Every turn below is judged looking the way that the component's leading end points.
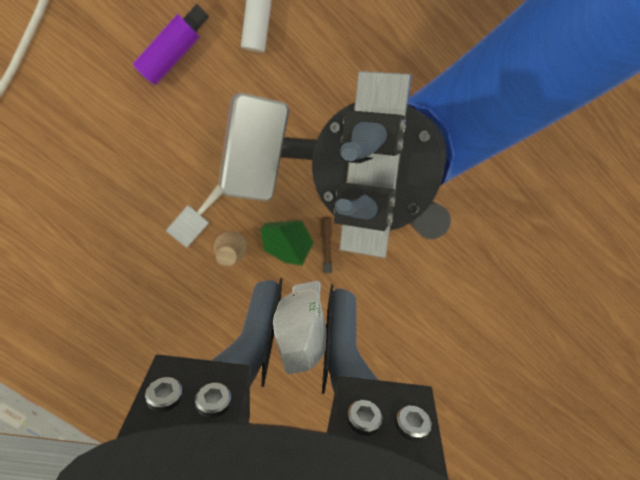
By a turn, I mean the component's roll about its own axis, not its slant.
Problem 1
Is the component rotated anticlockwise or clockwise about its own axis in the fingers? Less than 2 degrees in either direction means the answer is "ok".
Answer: Anticlockwise
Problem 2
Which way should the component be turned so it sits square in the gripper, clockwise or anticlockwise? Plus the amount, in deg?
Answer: 19 degrees clockwise
